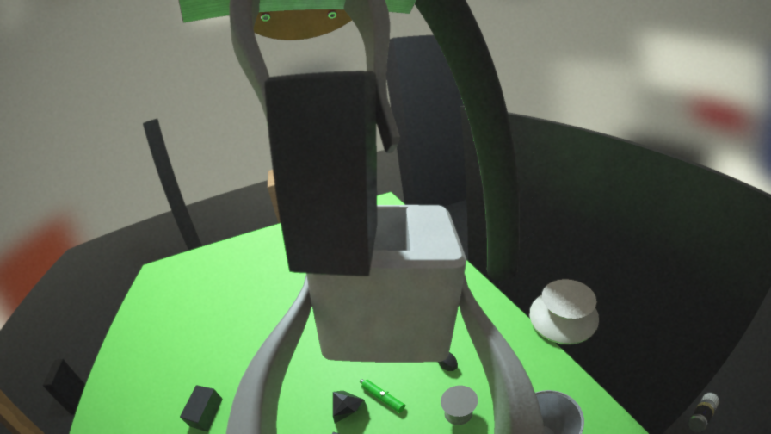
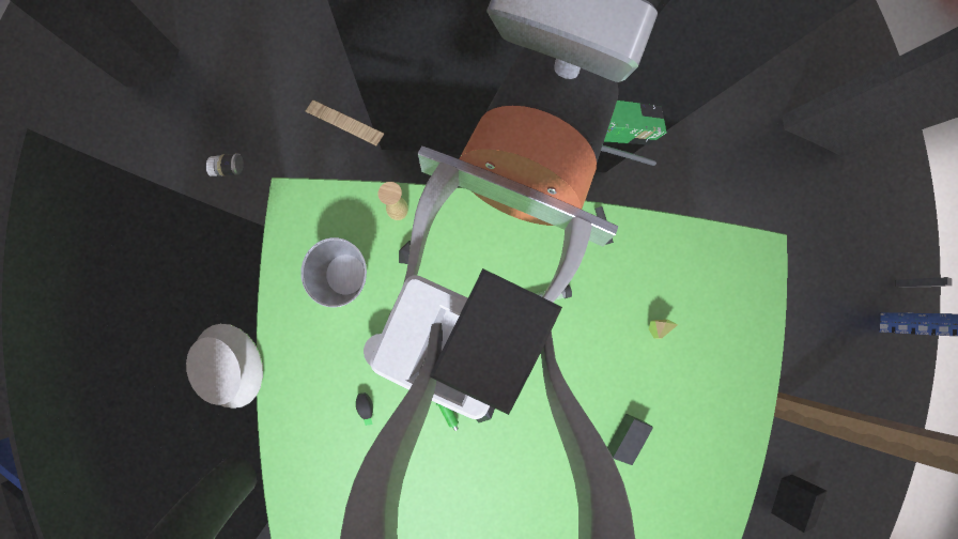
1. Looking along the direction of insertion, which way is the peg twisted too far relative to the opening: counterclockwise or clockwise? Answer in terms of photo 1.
clockwise

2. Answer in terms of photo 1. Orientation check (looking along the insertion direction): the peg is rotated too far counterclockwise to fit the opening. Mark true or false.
False

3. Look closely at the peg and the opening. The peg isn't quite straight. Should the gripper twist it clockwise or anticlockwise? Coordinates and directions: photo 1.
anticlockwise

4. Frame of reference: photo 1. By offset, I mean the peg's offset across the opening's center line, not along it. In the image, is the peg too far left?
Yes

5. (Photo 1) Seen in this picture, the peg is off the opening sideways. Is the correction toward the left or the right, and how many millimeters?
Toward the right, 14.9 mm

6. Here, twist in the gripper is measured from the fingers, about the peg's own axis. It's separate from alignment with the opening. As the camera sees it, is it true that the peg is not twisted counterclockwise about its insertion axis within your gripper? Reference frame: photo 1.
Yes

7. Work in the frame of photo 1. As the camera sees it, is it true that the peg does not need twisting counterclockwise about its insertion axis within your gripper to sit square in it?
No

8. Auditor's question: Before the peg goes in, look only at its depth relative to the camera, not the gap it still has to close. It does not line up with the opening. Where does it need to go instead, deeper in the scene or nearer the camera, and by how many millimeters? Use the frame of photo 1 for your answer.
Deeper in the scene, 16.4 mm
